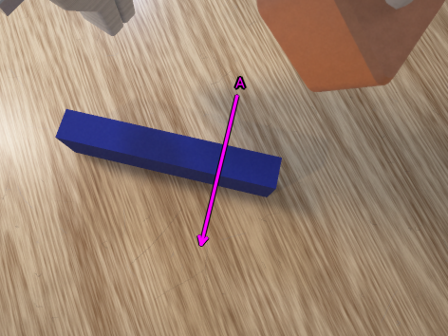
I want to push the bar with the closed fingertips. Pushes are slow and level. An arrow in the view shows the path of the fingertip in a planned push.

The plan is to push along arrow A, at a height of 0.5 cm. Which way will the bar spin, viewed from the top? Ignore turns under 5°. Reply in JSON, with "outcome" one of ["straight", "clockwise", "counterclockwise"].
{"outcome": "clockwise"}
